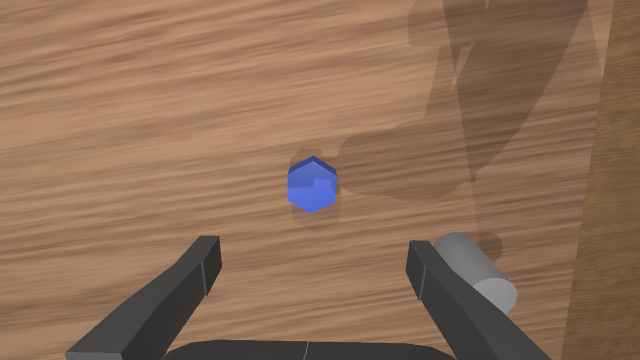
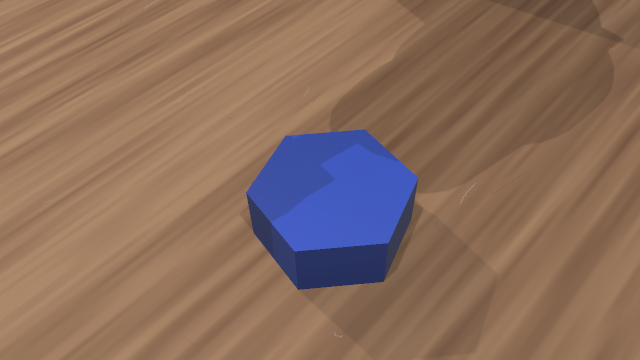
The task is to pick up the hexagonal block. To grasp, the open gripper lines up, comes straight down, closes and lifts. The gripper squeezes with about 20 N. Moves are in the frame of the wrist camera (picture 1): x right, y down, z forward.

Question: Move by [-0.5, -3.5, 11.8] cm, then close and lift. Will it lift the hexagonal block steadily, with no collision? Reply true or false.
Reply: true

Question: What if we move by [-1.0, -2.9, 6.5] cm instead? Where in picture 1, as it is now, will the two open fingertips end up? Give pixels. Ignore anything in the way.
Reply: [235, 195] and [370, 198]

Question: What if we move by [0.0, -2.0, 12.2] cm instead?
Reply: [262, 202] and [371, 205]
